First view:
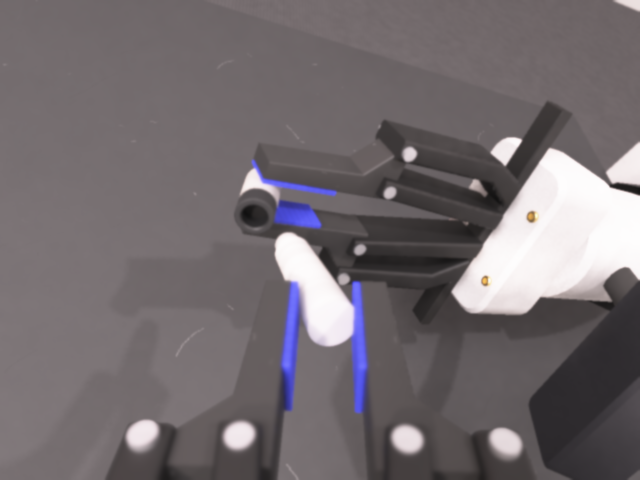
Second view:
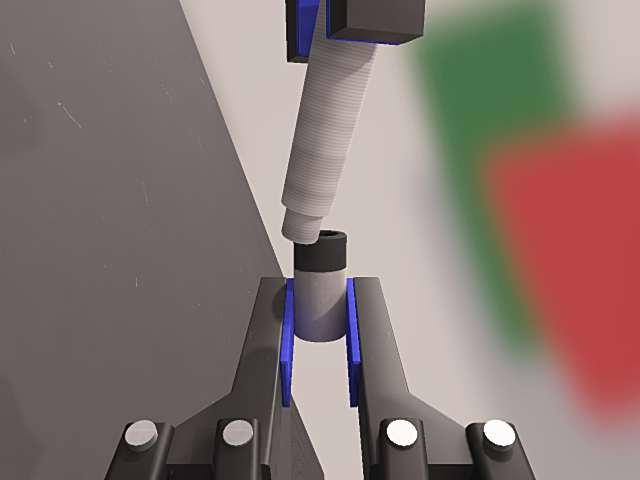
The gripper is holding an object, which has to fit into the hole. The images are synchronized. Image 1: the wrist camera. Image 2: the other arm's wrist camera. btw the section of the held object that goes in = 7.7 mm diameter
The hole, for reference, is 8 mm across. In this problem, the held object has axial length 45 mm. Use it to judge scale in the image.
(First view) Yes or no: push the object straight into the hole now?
No. Tilt the object's back end 16 degrees left and 12 degrees away from the camera, pivoting on its leading end. Move the object 11.4 mm left and 6.1 mm toward the camera. Then slide it straight in.
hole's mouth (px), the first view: [254, 217]
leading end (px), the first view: [287, 243]
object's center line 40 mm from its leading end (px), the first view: [326, 311]
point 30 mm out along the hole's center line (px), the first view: [238, 275]
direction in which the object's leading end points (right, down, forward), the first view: [-0.28, -0.39, 0.88]
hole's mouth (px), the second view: [320, 233]
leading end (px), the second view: [299, 236]
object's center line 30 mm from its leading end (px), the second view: [334, 87]
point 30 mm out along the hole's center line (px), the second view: [320, 98]
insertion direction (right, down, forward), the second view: [0.00, 0.99, 0.17]
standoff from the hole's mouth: 1.3 mm
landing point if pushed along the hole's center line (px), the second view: [299, 242]
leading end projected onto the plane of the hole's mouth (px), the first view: [287, 241]
